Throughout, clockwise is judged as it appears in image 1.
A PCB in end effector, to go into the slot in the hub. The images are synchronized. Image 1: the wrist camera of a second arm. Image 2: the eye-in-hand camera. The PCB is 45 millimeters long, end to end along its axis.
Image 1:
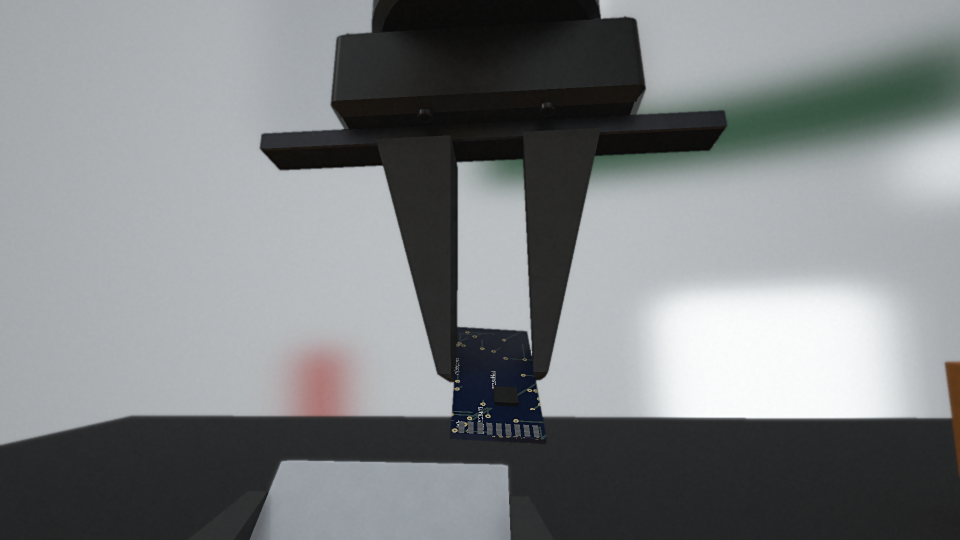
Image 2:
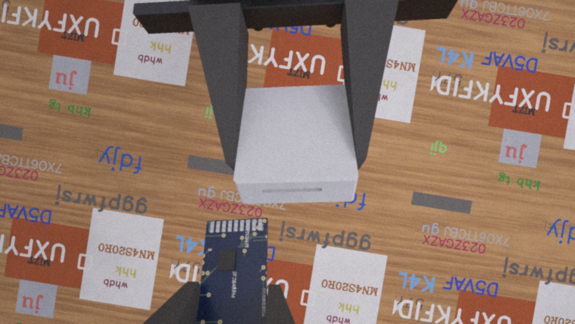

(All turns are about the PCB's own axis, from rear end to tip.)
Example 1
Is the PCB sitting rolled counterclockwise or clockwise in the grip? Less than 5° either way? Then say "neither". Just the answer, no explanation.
Clockwise

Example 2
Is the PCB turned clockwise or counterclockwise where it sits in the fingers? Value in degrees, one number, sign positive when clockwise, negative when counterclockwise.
8
